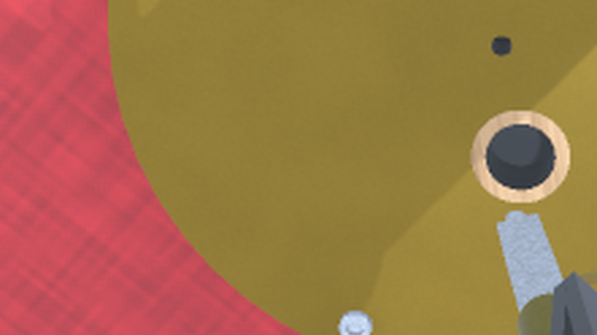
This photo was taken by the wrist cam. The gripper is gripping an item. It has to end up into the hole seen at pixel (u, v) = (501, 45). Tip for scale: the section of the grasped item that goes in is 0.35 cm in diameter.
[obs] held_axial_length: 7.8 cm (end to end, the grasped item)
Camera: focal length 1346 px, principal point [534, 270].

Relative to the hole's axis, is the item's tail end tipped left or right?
right

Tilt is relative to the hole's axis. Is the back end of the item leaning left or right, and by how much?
Right, 6°

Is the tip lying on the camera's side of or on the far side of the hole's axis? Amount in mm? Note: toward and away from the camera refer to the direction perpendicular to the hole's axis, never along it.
far side, 7 mm
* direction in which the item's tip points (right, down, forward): [-0.11, -0.33, 0.94]

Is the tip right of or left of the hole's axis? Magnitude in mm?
right, 4 mm
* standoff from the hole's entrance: 69 mm
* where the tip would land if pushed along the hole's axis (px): [520, 83]
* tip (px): [516, 221]

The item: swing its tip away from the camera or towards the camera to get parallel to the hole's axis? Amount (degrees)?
towards, 6°
